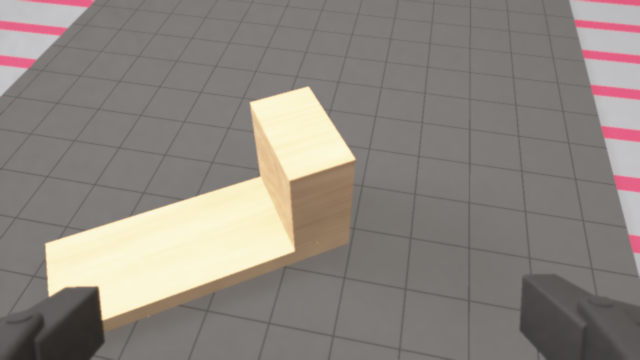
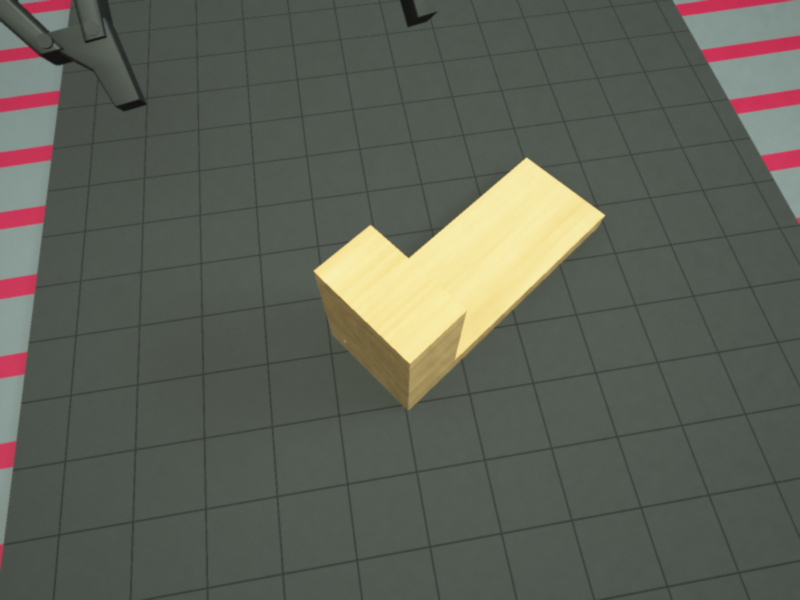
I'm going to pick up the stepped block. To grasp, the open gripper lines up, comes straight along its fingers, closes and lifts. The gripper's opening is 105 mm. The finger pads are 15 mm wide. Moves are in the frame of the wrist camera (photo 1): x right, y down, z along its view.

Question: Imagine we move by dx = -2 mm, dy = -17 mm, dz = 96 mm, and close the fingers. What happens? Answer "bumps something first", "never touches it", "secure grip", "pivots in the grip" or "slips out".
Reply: secure grip

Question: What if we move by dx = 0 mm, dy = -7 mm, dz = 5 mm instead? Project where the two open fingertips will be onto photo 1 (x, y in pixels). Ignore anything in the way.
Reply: (111, 283) and (512, 272)
